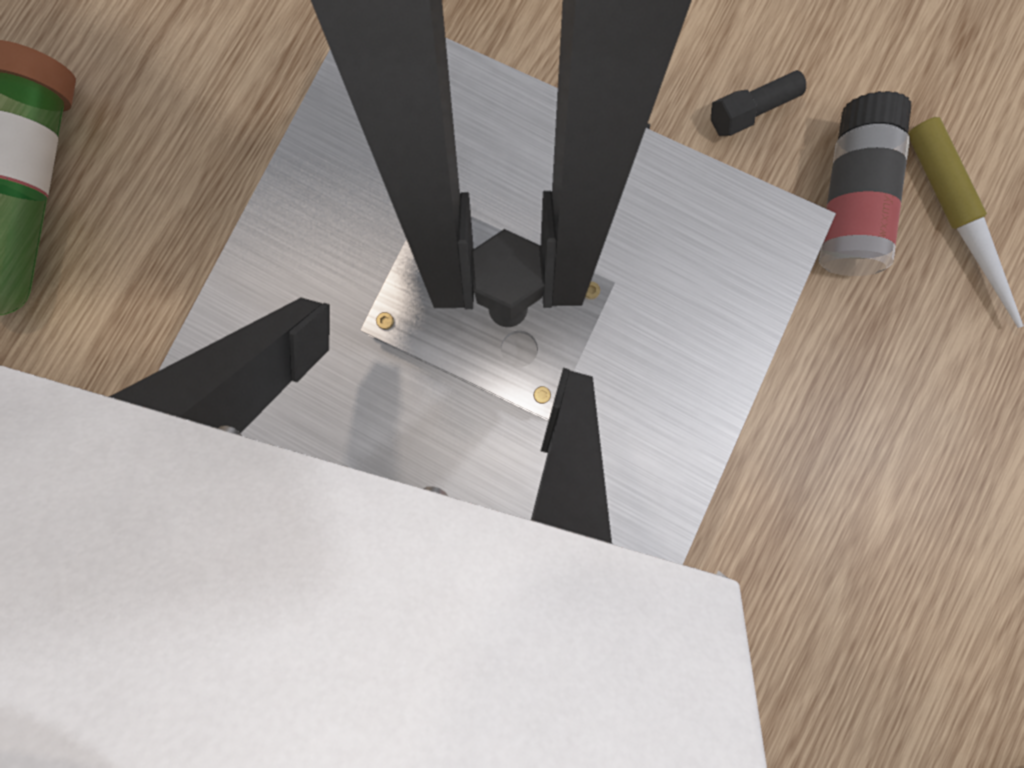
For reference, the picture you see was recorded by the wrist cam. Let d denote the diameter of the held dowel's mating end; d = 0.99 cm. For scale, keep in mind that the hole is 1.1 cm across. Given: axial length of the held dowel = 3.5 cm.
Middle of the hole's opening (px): x=519, y=348
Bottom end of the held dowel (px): x=508, y=308
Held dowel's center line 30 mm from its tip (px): x=507, y=274
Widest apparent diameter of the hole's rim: 37 px
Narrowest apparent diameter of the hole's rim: 36 px
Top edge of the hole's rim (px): x=519, y=330
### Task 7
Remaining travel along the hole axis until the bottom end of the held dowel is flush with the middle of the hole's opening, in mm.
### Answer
Hard to tell from nearly end-on: about 13 to 31 mm. A side view would settle it.
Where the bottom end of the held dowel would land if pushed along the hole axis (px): x=508, y=329
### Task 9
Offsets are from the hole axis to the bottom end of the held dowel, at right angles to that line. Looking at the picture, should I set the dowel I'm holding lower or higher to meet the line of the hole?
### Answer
lower
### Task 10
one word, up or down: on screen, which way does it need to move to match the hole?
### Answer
down
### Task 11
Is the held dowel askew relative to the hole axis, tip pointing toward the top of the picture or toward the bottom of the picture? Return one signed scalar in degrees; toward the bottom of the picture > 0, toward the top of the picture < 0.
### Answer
0
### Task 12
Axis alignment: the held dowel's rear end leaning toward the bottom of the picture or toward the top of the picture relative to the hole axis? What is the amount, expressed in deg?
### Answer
0°
